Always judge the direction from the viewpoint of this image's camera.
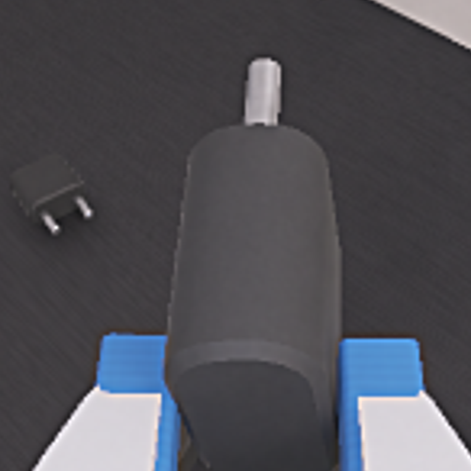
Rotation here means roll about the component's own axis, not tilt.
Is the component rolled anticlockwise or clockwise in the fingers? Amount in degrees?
9.4° anticlockwise
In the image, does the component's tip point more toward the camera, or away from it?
Away
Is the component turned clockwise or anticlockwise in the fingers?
Anticlockwise
